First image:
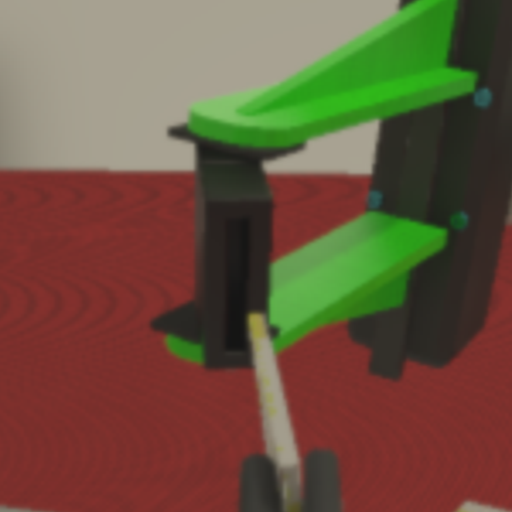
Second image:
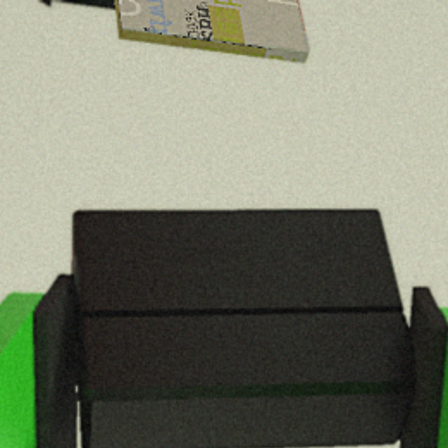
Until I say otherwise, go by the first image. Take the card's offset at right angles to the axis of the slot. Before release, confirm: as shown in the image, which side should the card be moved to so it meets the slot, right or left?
Left

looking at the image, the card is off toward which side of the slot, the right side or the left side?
the right side

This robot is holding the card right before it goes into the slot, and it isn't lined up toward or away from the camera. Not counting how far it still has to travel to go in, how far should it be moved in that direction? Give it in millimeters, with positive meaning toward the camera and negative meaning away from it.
-2.3 mm

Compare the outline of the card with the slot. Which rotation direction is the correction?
Clockwise

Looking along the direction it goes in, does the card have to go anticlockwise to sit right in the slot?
No
